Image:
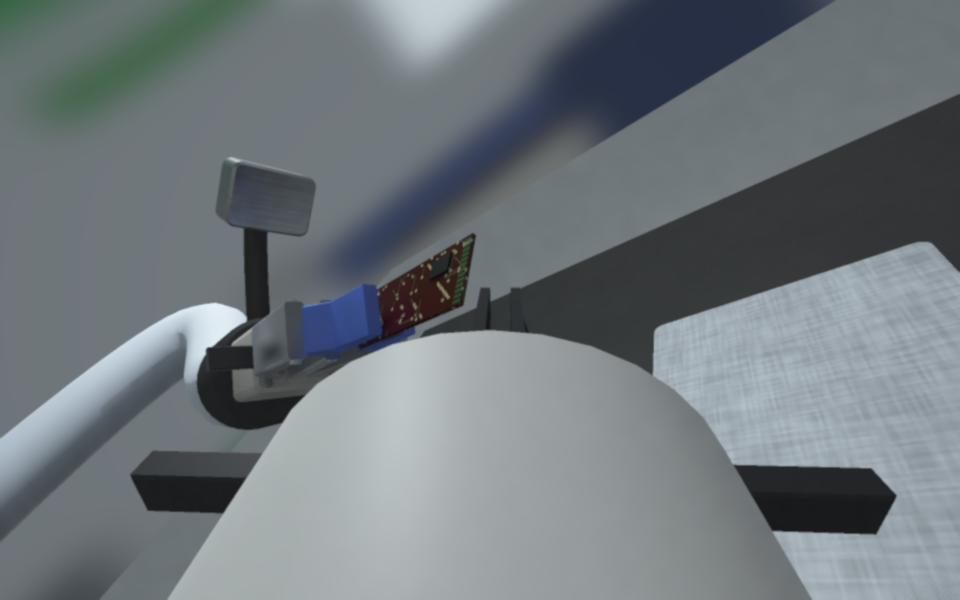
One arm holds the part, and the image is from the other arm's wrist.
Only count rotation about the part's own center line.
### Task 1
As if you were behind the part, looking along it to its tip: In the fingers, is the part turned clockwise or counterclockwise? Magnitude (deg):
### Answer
24 deg counterclockwise
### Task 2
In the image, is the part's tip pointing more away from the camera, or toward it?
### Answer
toward
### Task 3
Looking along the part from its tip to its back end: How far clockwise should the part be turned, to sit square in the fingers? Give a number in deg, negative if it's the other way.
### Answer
-24
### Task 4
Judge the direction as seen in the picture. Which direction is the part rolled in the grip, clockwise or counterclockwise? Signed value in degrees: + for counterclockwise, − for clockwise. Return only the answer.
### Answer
-24
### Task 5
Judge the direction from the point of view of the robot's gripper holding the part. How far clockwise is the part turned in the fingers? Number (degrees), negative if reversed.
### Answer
-24
